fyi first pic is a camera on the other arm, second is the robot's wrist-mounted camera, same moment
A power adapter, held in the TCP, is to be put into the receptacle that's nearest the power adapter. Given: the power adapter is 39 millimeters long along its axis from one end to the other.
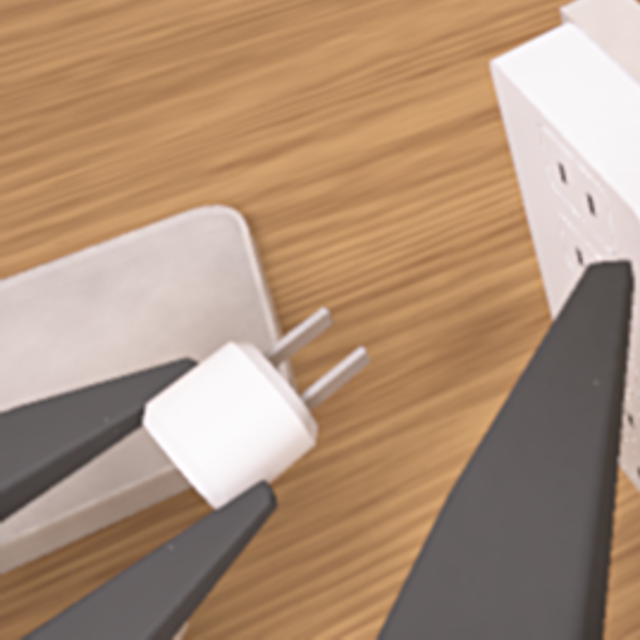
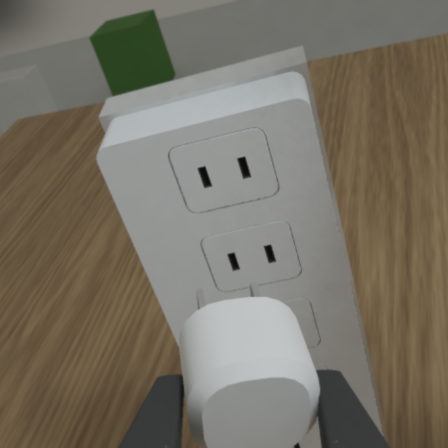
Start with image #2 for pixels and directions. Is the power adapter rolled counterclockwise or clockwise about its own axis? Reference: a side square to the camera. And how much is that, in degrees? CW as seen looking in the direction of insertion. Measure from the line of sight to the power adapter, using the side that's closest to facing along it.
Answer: clockwise, 8 degrees
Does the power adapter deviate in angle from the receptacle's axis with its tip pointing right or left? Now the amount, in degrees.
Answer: left, 10 degrees
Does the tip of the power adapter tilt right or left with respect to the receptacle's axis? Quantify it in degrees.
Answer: left, 10 degrees
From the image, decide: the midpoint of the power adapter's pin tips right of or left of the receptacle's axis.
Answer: right
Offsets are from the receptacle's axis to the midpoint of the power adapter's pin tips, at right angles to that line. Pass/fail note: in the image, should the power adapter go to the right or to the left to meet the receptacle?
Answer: To the left
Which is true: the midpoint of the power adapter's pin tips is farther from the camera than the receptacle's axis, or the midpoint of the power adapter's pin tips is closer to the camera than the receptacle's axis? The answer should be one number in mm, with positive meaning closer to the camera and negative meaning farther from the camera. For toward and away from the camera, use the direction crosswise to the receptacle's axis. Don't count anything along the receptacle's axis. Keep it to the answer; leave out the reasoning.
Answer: -0.9
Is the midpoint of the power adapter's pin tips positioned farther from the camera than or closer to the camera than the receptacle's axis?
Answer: farther
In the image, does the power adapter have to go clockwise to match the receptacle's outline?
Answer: No.
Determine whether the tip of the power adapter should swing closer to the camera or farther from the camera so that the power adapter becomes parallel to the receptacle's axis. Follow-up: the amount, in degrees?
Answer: closer, 1 degree
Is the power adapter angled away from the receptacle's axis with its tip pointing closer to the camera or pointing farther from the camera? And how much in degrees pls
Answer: farther, 1 degree
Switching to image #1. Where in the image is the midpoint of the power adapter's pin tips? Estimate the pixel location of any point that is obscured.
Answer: [348, 334]
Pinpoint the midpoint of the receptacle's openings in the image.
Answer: [576, 188]
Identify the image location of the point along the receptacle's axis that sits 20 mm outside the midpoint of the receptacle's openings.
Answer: [503, 231]
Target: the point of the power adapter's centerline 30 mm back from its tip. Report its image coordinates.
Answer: [220, 435]
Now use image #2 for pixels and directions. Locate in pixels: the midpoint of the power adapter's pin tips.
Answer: [226, 294]
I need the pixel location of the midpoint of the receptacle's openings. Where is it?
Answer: [224, 172]
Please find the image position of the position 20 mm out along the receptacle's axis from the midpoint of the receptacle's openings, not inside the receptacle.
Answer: [222, 205]
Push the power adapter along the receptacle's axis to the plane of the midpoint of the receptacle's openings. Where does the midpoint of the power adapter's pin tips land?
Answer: [231, 175]
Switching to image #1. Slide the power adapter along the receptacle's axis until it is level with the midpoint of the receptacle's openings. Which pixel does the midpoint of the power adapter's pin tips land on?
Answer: [581, 197]
